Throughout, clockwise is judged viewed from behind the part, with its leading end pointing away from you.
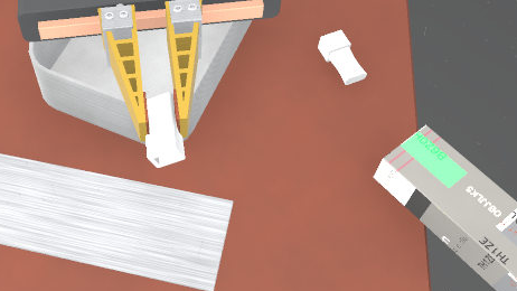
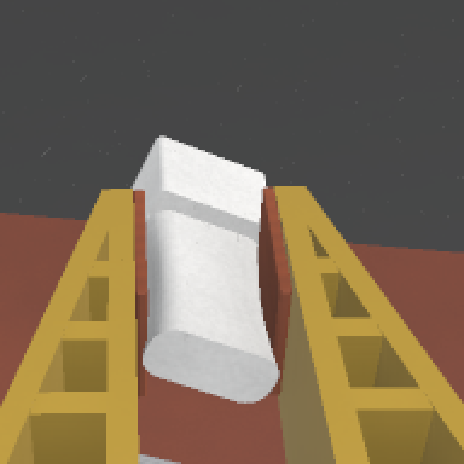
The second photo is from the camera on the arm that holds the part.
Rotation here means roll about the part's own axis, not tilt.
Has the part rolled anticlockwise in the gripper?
no
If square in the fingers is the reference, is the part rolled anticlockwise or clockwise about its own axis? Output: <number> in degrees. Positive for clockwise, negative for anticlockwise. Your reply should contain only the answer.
+24
